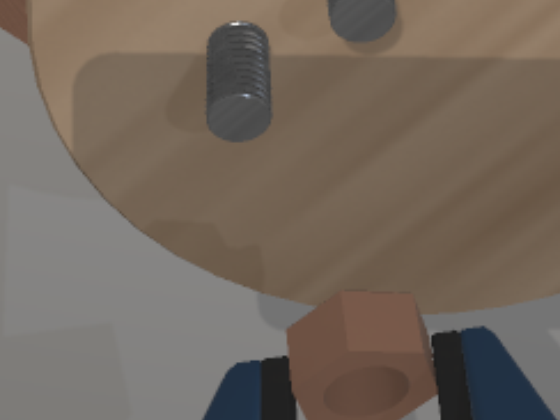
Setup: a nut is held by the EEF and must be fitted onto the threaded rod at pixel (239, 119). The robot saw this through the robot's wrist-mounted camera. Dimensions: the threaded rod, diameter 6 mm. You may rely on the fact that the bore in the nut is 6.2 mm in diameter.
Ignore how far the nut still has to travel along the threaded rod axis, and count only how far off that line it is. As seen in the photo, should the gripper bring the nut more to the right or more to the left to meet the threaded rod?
It should bring it more to the left.
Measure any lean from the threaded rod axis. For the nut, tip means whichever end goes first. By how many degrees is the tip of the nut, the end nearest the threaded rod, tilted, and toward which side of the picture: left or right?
3° to the left
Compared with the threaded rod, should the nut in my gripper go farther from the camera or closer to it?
It should go farther from the camera.
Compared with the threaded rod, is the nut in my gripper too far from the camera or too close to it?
It's too close to the camera.
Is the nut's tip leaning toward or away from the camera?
It's leaning toward the camera.
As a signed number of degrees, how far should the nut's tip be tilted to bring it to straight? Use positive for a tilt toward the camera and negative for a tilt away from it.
-6°
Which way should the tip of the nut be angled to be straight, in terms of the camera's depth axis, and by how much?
Away from the camera, 6°
